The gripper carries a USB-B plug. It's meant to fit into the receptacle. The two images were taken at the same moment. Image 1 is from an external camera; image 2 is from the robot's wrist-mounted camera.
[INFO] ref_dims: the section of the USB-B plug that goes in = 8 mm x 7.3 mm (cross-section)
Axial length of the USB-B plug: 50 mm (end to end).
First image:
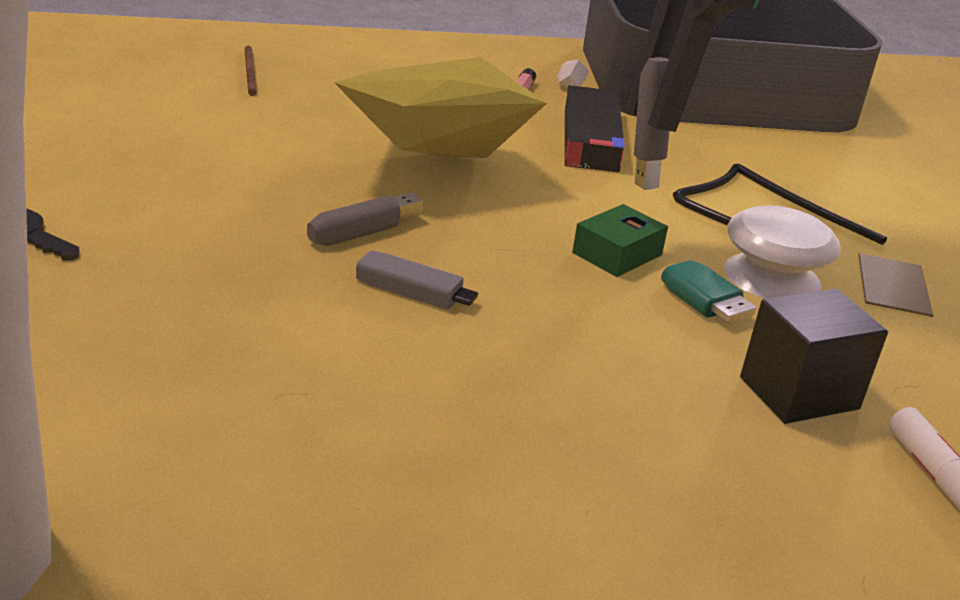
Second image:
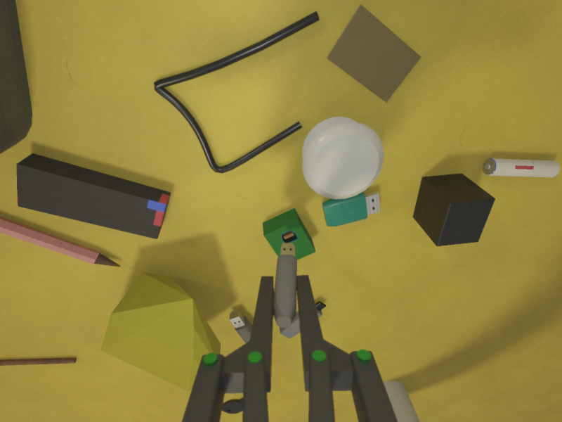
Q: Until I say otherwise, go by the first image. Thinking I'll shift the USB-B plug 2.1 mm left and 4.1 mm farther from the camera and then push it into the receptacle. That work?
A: No. That move goes the wrong way. Tilt the USB-B plug's rear end 5.8° right and 7.2° closer to the camera, pivoting on its tip. Roll it 25.0° counterclockwise, as seen from its rear end. Move the USB-B plug 2.1 mm left and 4.1 mm closer to the camera. Then slide it straight in.
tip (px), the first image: [647, 186]
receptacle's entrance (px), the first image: [634, 222]
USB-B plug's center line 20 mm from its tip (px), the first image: [652, 136]
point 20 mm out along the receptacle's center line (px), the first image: [643, 176]
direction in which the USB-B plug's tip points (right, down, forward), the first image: [-0.03, 0.92, 0.40]
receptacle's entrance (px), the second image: [289, 236]
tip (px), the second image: [288, 247]
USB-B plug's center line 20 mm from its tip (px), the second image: [286, 273]
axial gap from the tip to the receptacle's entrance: 14.4 mm
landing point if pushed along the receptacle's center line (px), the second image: [285, 232]
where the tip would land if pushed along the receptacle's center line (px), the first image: [640, 218]
